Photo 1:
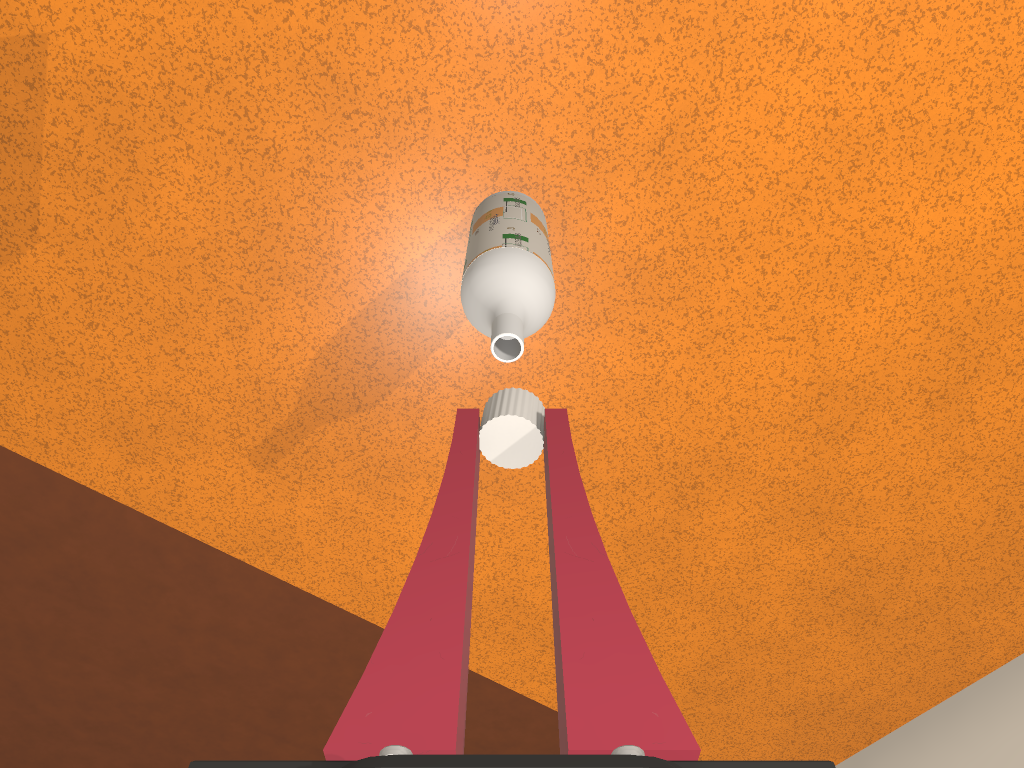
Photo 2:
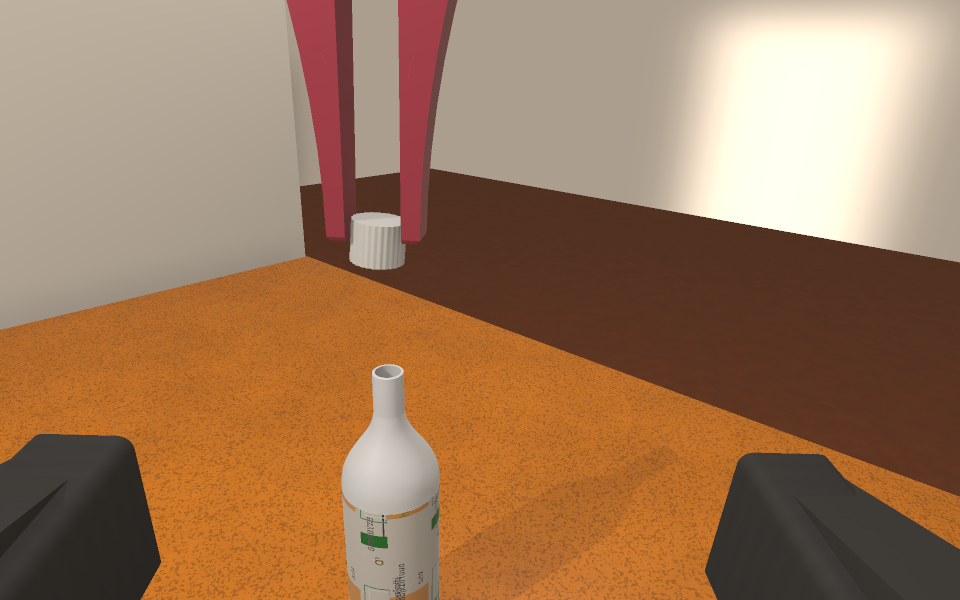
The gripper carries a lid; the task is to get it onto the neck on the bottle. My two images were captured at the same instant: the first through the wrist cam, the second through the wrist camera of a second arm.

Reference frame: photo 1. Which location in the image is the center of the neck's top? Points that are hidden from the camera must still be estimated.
(507, 348)

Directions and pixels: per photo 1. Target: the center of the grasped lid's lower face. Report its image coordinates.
(514, 414)

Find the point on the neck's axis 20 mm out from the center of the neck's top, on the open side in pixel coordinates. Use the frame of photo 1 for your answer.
(507, 377)

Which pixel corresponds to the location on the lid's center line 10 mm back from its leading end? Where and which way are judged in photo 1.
(511, 433)

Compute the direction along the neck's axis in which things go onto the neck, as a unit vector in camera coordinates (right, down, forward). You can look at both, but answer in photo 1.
[0.00, -0.51, 0.86]

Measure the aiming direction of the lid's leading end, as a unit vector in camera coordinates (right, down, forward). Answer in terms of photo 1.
[0.08, -0.51, 0.86]

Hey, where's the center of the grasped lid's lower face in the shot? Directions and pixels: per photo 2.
(377, 260)

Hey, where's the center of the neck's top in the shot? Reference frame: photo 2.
(387, 371)

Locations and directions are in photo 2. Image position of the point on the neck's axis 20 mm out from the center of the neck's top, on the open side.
(386, 320)

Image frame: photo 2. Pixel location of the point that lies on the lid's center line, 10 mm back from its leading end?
(378, 231)

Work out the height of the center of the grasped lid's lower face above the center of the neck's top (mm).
41.8 mm

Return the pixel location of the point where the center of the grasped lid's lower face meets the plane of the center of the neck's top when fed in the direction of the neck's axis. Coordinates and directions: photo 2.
(381, 371)

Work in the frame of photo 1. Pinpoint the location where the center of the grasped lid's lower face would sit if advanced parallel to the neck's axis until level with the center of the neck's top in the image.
(514, 347)

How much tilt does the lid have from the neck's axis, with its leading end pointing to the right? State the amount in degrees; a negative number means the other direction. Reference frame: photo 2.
-4.7

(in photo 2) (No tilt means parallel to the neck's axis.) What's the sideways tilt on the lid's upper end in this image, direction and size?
Right, 4.7°

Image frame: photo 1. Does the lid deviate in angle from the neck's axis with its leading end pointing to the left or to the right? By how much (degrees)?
Right, 4.8°

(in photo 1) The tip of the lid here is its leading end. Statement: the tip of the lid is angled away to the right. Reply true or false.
true

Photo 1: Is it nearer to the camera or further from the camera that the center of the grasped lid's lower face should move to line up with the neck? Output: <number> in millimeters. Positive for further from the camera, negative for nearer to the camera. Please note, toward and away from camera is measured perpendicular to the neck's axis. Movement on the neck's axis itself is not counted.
0.3
